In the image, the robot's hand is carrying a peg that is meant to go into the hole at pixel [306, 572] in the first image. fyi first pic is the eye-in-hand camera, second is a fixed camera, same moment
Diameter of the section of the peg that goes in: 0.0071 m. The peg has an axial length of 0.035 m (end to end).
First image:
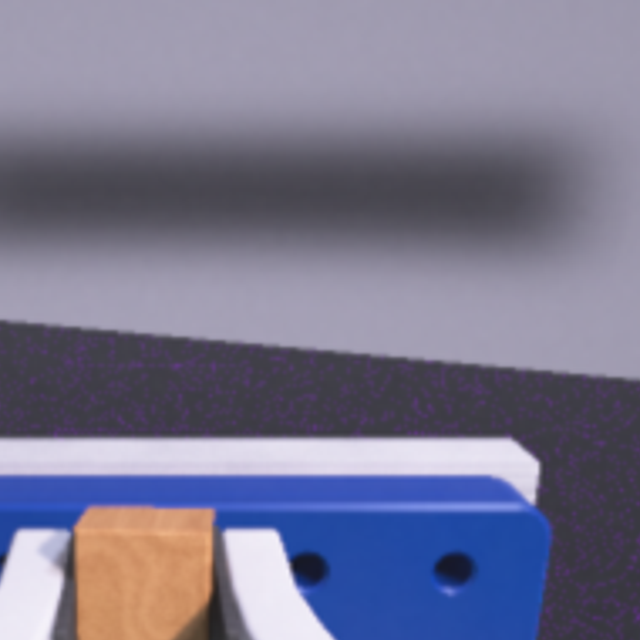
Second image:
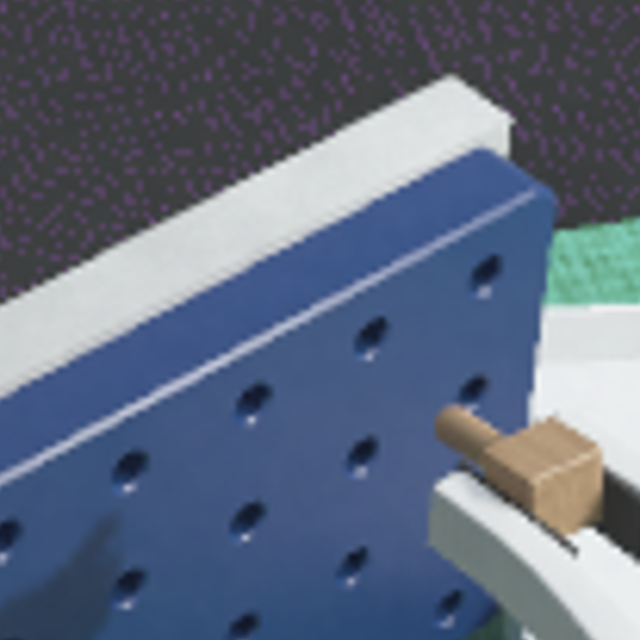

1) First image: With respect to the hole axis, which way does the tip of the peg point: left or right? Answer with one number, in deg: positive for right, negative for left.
+3
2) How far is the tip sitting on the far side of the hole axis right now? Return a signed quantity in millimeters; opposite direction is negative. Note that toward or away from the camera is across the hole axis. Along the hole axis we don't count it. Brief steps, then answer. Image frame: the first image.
The first image: tip at [163, 530], hole at [306, 572]
The second image: tip at [441, 418], hole at [371, 339]
Let g be the gap along the axis, d the offset away from the first image's camera, and s the offset to the right in the first image
s ≈ -22.3 mm
In the first image it looks -12.8 mm out along the axis: 0.44 g + 0.89 d + 0.11 s = -12.8
In the second image it looks 18.3 mm out along the axis: 0.84 g + 0.49 d + 0.24 s = 18.3
Solving: g = 49.1 mm, d = -35.9 mm
Final answer: -35.9
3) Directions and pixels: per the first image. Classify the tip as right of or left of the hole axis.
Left
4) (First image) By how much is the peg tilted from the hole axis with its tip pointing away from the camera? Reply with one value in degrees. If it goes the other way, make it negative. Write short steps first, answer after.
Tip at [163, 530]
30 mm back along its center line: [145, 585]
If it were straight, that would be at [167, 625]
The difference has a component of 42.6 px towards the camera
At about 7.6 px/mm, that's 42.6 / 7.6 = 5.6 mm
Its tail end leans asin(5.6 / 30) = 11° that way, so its tip points away from the camera
Final answer: +11
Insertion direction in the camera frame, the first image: [0.00, -0.33, 0.94]
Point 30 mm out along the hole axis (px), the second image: [477, 418]
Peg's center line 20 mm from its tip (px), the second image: [512, 465]
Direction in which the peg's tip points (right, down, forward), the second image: [-0.55, -0.51, 0.67]
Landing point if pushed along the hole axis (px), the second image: [258, 280]
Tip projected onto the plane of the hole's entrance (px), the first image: [159, 434]
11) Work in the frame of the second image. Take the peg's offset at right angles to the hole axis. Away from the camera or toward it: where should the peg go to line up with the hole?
Away from it
